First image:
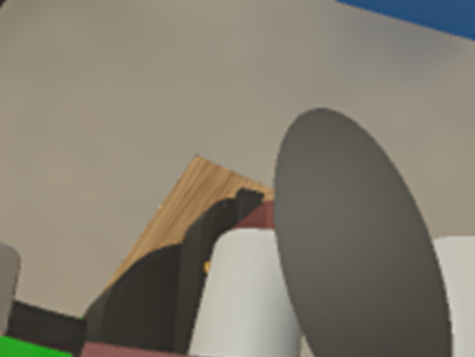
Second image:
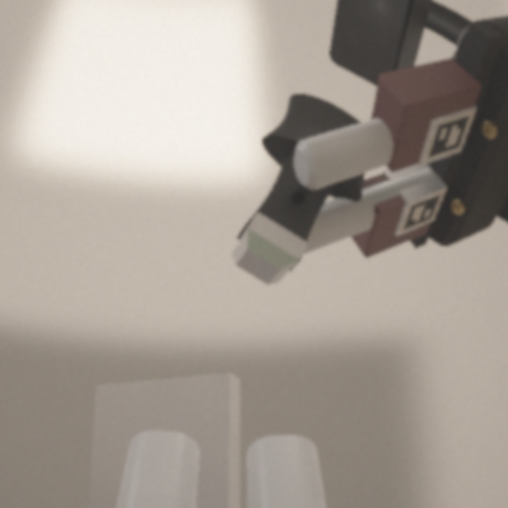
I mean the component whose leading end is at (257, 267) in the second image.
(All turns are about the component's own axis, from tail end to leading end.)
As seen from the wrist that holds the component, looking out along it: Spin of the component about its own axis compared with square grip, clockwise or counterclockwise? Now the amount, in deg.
Counterclockwise, 19.5°
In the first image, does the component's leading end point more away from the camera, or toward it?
Away
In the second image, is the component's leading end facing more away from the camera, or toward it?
Toward
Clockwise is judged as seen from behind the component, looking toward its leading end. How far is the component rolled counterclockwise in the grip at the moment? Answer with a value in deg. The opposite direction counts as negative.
19.5
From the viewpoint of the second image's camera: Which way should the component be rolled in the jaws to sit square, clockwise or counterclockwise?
Counterclockwise
